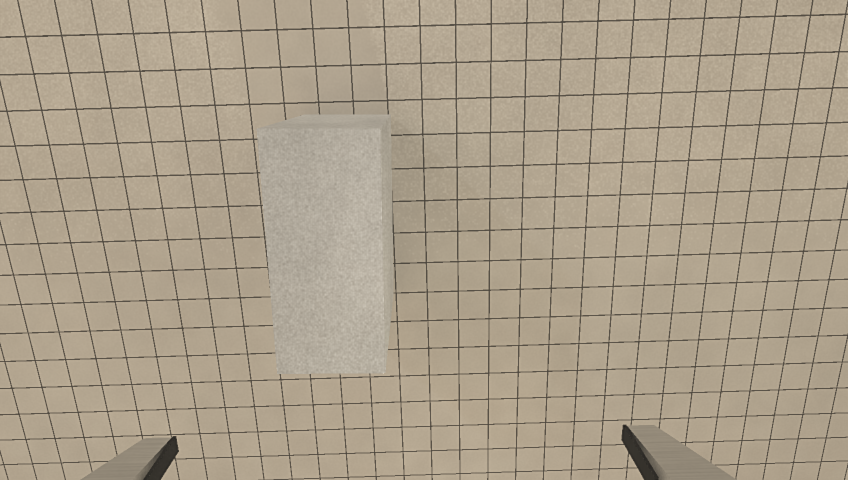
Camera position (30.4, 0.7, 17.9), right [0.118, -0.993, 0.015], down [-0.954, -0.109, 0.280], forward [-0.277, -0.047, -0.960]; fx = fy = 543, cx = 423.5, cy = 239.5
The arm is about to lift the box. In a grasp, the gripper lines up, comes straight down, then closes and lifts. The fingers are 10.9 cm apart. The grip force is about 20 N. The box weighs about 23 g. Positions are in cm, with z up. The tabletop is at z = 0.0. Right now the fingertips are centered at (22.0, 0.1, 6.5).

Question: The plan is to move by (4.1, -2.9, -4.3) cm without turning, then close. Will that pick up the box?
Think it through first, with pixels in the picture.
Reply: Open fingertips: (332, 245) and (691, 237)
Their height above the table: 2.2 cm
Way in: a finger hits the box at (312, 292).
Answer: No.

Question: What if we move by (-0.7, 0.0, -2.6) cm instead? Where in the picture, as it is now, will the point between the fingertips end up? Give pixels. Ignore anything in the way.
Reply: (400, 402)
